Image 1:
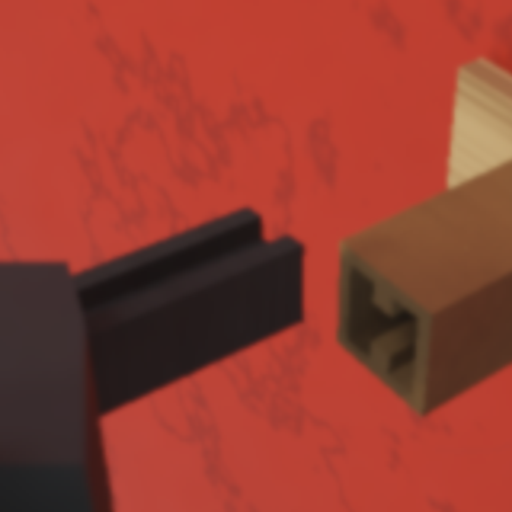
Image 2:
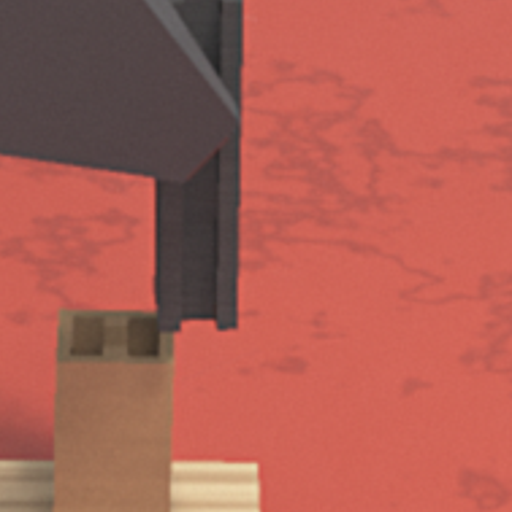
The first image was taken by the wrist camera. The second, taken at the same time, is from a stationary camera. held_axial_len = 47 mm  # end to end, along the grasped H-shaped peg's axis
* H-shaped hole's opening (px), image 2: [115, 336]
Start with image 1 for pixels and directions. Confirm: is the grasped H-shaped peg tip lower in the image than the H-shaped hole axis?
no
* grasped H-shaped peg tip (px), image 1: [276, 263]
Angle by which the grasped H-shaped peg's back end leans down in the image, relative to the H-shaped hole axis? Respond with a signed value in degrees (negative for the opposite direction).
-2
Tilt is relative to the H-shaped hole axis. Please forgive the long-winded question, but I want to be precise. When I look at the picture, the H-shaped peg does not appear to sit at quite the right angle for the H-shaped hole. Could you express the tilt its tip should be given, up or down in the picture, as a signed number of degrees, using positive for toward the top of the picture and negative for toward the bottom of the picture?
+2°
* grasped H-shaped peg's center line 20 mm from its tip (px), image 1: [116, 332]
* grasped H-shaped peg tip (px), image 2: [195, 312]
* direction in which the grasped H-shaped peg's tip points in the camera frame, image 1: [0.75, -0.33, 0.57]
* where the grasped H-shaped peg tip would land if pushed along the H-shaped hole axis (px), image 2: [194, 358]
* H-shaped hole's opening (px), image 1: [381, 329]
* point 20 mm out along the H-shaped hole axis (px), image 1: [230, 409]
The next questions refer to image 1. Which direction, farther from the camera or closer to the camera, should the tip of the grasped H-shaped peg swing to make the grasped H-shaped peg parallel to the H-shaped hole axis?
closer
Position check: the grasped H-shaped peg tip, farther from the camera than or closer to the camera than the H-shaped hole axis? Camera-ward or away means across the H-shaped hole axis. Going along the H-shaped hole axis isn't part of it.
farther
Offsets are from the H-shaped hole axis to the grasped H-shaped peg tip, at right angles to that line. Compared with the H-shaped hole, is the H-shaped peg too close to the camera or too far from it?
Too far
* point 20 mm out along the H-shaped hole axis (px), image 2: [118, 198]
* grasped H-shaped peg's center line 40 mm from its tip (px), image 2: [199, 34]
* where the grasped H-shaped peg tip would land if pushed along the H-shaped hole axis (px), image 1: [325, 240]
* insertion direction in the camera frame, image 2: [-0.08, 0.91, 0.42]
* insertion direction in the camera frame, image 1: [0.77, -0.37, 0.53]
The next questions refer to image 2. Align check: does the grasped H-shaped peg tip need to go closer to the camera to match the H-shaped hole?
no
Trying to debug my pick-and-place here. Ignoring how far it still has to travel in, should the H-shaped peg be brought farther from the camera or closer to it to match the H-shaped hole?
Farther
